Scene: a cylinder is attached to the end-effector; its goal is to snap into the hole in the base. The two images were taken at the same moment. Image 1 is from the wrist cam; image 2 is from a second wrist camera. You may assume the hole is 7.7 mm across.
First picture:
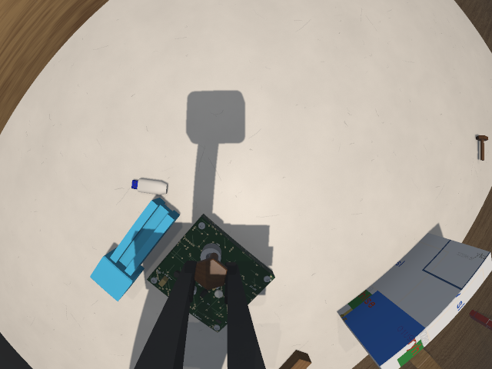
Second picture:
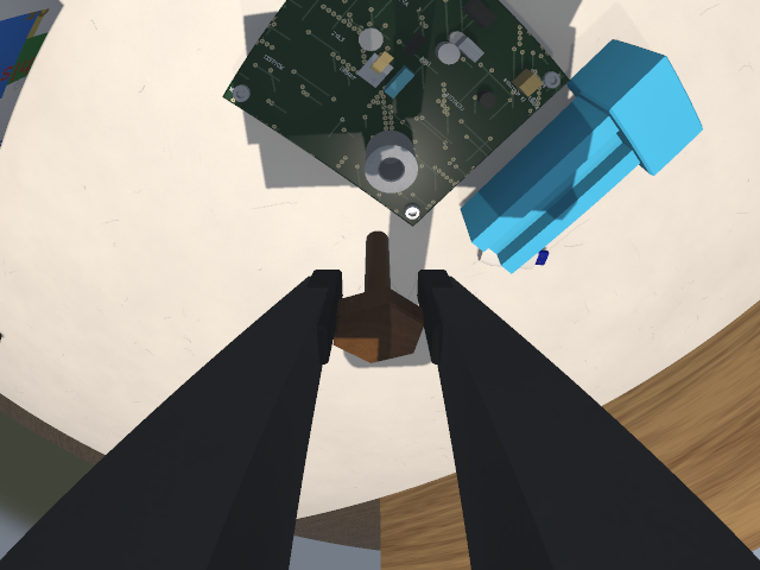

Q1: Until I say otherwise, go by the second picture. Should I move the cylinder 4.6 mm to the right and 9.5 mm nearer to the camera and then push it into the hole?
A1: Yes. It's already straight, so go ahead.
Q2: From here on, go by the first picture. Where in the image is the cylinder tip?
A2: (214, 256)
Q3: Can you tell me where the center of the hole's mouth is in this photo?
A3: (210, 257)
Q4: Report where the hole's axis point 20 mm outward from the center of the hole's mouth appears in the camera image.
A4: (208, 266)
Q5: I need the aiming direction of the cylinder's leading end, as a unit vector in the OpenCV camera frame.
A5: [-0.06, -0.03, 1.00]
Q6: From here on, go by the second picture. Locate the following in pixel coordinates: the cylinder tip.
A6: (377, 240)
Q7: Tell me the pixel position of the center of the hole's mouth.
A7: (391, 169)
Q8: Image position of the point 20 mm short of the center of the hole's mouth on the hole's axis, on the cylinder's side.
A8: (393, 200)
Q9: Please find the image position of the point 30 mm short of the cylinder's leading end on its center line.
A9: (377, 322)
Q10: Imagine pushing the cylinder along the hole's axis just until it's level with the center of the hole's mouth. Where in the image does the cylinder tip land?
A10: (377, 196)
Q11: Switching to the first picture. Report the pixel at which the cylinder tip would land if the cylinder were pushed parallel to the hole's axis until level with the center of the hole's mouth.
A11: (216, 246)
